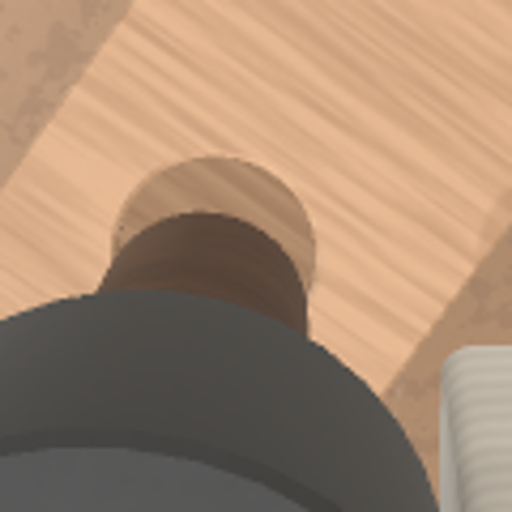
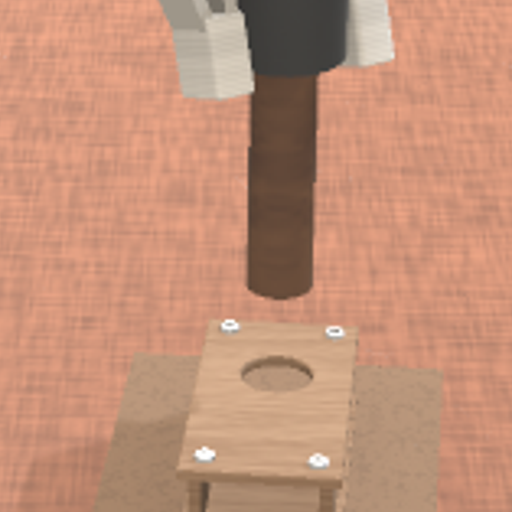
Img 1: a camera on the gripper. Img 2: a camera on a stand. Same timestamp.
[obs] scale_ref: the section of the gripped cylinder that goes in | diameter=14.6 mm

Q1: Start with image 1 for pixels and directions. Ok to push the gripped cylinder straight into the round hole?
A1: Yes. It's lined up and straight, so guide it straight in.
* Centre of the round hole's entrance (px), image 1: [216, 256]
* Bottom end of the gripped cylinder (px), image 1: [203, 315]
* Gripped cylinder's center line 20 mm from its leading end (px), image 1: [187, 386]
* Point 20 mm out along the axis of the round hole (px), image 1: [205, 307]
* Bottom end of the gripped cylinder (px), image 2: [279, 284]
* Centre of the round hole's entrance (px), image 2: [277, 374]
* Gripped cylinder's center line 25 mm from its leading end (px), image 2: [281, 181]
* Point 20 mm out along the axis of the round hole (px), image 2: [278, 295]
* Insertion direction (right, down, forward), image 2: [-0.03, 0.87, 0.50]
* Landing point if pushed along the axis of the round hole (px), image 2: [277, 373]
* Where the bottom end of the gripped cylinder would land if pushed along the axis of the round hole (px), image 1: [215, 255]
